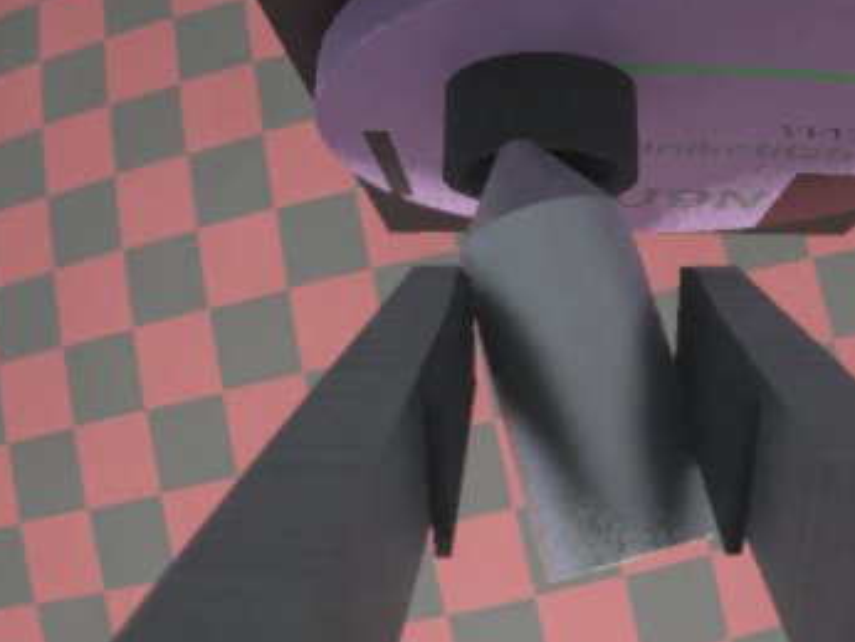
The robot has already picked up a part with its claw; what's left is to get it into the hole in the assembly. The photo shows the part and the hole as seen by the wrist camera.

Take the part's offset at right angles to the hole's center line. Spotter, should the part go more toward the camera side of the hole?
No
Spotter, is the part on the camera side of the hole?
Yes
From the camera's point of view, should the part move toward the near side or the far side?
Toward the far side.
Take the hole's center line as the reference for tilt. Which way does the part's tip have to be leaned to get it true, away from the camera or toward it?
Toward
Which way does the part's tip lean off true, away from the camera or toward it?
Away
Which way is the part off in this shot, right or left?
It's off to the left.
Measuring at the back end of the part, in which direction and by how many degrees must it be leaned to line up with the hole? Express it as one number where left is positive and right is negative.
+15°
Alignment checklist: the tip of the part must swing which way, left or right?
right
